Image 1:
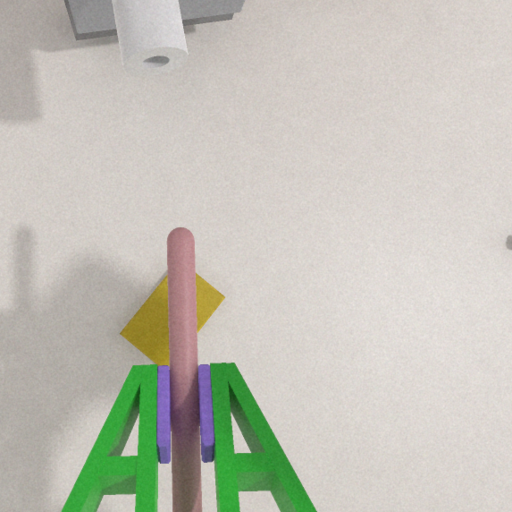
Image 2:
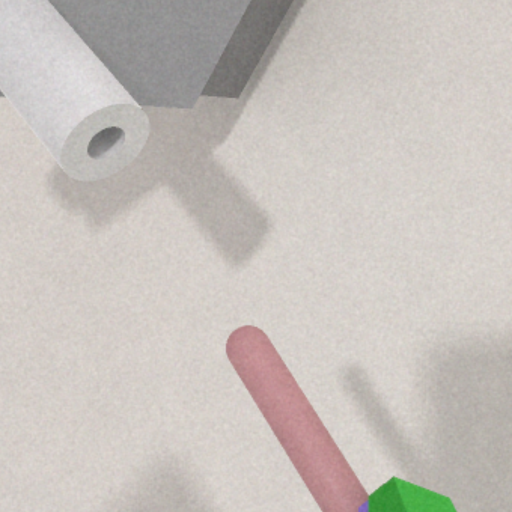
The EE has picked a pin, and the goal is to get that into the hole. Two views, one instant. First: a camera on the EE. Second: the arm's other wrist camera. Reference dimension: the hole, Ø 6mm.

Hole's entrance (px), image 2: (106, 143)
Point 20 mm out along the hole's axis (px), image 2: (184, 237)
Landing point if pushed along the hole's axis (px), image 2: (90, 148)
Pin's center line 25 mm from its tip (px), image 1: (183, 355)
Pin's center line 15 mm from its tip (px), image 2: (299, 430)
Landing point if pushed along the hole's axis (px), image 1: (151, 58)
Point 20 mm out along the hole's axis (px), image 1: (171, 152)
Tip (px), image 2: (237, 330)
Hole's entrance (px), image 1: (155, 62)

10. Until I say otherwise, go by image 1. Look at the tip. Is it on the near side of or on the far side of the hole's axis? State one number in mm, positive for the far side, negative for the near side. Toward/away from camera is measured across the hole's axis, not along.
-2

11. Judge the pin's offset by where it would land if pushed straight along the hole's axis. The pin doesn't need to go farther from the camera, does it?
Yes, it does.

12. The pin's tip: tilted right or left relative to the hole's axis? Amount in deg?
Right, 8 degrees

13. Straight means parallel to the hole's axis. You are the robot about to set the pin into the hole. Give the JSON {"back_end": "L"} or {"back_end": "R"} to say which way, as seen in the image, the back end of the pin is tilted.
{"back_end": "L"}
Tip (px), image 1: (180, 227)

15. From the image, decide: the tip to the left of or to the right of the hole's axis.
Left
